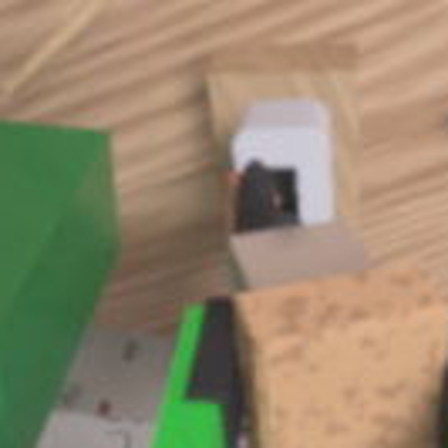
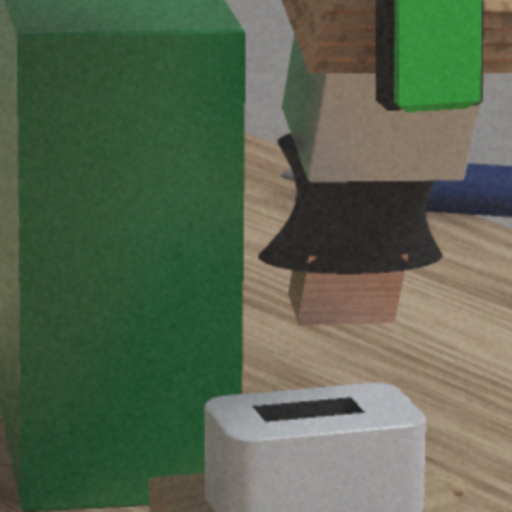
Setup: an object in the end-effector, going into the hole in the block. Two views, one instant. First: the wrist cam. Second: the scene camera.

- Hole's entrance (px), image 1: [281, 199]
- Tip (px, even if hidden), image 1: [244, 204]
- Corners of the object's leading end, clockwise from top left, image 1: [225, 173], [259, 168], [263, 234], [230, 239]
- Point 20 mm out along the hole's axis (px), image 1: [275, 243]
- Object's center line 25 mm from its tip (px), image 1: [274, 260]
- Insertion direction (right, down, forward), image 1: [0.01, -0.59, 0.81]
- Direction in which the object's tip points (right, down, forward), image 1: [-0.33, -0.52, 0.78]
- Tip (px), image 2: [340, 310]
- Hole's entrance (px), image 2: [308, 409]
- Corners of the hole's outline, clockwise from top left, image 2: [251, 405], [351, 396], [366, 413], [265, 422]
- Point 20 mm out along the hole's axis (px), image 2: [310, 299]
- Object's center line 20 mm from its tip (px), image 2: [357, 219]
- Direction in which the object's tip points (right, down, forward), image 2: [-0.17, 0.81, 0.56]
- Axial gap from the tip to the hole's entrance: 15.2 mm
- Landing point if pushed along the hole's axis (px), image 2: [339, 392]
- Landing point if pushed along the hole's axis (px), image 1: [251, 172]
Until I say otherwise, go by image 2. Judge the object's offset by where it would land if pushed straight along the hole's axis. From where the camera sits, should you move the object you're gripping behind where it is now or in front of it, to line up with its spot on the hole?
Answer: In front
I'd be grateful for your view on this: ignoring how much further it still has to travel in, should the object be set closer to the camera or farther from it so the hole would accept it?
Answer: closer
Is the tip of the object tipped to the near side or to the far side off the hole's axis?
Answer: Far side
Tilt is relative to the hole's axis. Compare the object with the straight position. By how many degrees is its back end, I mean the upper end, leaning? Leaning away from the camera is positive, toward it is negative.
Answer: -18.9°
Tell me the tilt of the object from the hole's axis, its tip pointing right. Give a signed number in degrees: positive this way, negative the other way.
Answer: -7.5
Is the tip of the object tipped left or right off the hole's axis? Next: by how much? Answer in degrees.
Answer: Left, 7.5°
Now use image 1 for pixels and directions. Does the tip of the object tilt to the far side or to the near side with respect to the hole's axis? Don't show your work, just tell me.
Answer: Far side
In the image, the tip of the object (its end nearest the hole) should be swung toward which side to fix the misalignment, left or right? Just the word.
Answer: right
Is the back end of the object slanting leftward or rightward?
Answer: It slants rightward.
